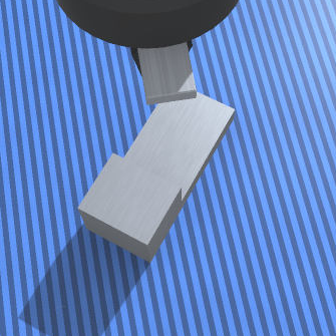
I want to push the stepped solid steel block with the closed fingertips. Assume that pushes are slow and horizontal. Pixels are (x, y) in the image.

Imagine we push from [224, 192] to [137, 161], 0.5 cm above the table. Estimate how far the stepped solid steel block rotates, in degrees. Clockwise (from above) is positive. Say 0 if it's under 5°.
-38
